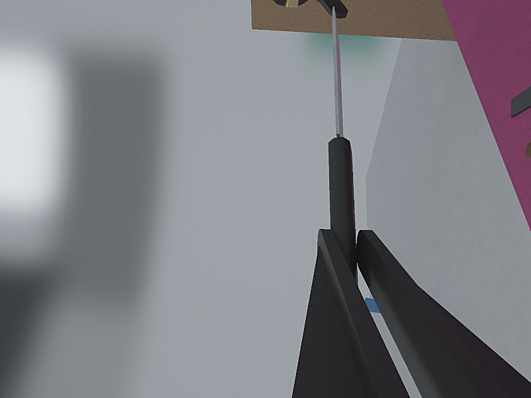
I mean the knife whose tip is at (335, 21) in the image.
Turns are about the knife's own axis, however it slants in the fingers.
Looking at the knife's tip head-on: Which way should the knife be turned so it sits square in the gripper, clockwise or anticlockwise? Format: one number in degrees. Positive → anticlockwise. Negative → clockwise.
15

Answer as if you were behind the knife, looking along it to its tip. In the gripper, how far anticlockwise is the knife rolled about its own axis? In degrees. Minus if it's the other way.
15
